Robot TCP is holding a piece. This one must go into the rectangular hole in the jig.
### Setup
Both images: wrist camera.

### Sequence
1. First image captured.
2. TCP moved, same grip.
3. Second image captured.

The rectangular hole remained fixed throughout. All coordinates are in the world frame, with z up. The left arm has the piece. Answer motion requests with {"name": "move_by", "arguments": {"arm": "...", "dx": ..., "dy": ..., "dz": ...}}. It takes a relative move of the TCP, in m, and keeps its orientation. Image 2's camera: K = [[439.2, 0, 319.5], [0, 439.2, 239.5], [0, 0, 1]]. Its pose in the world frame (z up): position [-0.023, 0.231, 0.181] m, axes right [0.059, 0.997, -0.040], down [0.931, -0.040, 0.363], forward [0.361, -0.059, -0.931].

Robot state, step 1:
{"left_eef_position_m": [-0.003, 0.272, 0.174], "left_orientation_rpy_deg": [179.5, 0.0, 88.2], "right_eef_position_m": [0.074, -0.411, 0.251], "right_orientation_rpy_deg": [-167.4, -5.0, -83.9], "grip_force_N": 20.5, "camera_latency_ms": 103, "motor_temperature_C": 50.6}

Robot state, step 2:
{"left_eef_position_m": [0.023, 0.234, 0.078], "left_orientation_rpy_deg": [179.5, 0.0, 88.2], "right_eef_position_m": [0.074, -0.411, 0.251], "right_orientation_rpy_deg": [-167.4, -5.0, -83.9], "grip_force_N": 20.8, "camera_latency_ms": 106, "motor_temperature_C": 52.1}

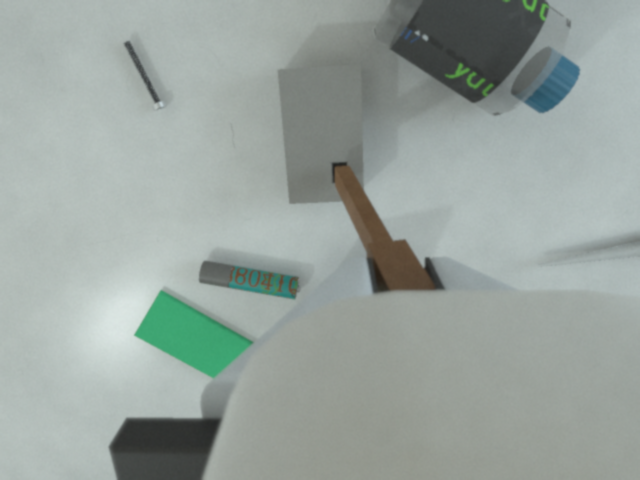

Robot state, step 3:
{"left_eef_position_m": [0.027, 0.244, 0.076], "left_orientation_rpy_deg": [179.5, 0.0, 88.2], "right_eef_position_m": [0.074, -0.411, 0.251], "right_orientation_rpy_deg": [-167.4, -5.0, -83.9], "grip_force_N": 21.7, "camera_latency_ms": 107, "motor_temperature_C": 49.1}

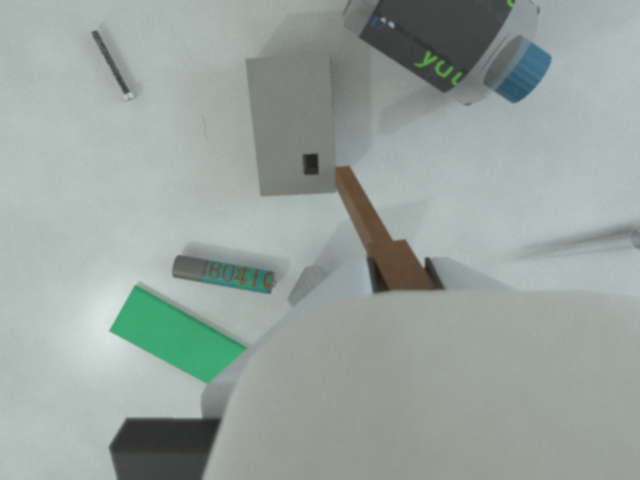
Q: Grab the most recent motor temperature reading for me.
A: 49.1 C
